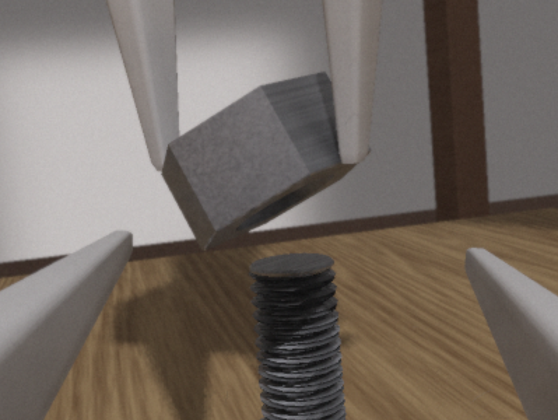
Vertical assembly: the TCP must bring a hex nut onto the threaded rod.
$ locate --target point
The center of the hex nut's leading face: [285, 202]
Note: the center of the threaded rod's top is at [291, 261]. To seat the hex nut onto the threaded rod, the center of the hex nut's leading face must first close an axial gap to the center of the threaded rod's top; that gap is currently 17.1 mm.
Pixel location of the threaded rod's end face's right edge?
[331, 258]
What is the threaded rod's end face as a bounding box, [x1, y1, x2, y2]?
[251, 253, 331, 270]
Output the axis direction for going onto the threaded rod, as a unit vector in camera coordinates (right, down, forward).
[0.08, 0.99, 0.09]
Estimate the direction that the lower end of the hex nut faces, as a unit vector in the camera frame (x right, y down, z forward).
[0.49, 0.86, -0.14]
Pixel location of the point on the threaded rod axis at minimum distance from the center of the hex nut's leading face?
[285, 186]
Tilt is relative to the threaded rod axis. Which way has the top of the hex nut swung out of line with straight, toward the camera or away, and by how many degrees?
Away from the camera, 14°
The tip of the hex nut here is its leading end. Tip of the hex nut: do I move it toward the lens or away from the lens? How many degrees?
Away from the lens, 14°
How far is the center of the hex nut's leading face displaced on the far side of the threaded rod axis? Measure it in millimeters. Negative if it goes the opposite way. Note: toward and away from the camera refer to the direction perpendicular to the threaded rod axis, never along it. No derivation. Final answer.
-28.8
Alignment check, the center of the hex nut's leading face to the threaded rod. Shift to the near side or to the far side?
far side
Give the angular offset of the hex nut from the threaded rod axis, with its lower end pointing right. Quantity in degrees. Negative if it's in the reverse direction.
25
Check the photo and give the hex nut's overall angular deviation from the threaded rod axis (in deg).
28°
